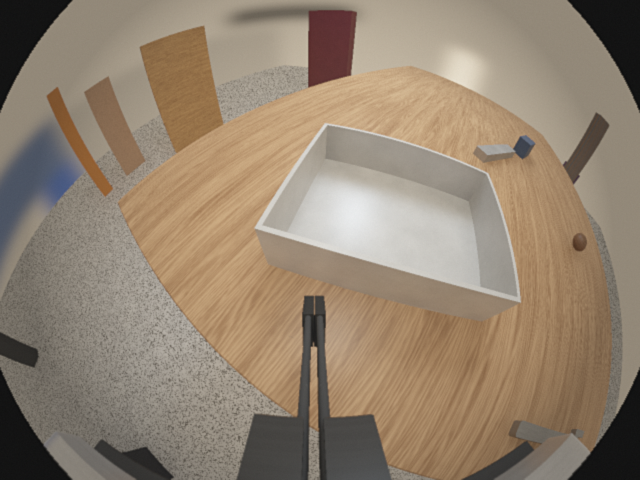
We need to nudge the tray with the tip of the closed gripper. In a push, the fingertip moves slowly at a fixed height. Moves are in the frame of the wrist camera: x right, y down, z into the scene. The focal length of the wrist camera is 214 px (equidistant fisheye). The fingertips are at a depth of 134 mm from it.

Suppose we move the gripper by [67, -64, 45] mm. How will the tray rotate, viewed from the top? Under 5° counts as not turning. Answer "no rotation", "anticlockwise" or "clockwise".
no rotation

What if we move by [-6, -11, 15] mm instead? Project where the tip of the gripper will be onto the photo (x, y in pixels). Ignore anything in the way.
[306, 289]

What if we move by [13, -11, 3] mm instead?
[333, 294]

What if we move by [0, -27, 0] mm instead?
[313, 270]

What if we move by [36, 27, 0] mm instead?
[366, 345]

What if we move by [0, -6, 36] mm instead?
[315, 290]

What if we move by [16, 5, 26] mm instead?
[336, 305]
